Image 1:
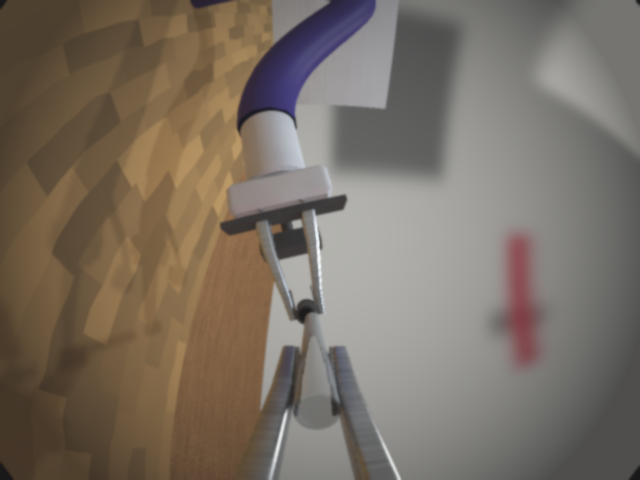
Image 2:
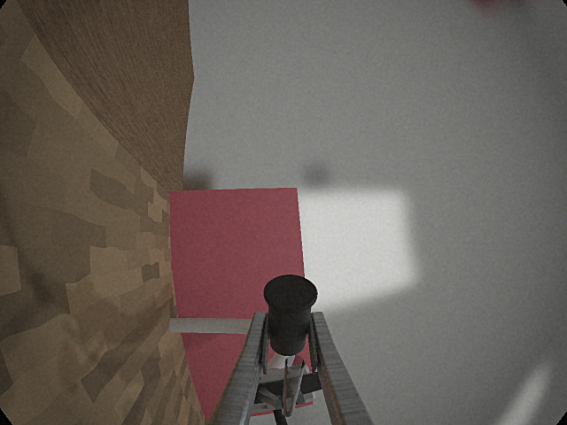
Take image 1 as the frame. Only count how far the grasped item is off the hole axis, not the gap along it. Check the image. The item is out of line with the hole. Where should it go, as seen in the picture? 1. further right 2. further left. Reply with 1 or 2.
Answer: 2

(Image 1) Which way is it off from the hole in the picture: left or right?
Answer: Right

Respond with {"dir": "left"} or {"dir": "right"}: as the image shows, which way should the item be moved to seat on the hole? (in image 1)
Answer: {"dir": "left"}
